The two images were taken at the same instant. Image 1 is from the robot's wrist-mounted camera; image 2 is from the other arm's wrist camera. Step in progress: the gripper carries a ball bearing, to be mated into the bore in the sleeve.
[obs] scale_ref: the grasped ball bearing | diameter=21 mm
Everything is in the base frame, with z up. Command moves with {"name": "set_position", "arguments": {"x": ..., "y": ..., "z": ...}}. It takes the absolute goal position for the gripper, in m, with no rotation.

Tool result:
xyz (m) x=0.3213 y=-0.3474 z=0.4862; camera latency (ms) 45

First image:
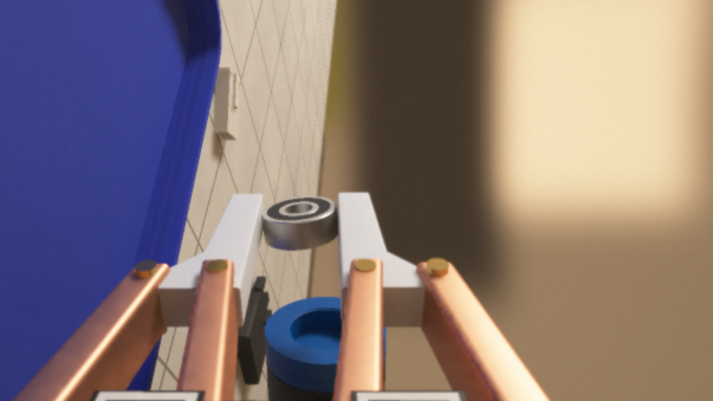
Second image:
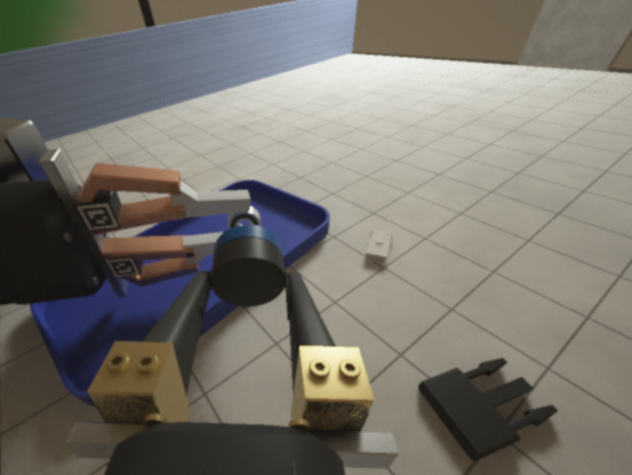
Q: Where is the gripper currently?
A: x=0.3213 y=-0.3474 z=0.4862

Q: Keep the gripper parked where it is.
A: {"name": "set_position", "arguments": {"x": 0.3213, "y": -0.3474, "z": 0.4862}}

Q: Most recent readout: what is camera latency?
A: 45 ms
